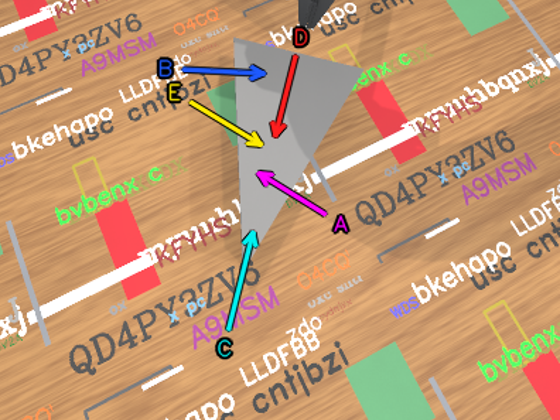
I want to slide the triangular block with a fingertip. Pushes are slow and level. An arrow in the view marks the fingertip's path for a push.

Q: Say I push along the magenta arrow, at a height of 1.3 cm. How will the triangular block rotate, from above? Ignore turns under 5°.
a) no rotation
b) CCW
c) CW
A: c

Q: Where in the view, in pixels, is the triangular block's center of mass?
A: [277, 132]

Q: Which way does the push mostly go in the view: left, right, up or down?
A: left
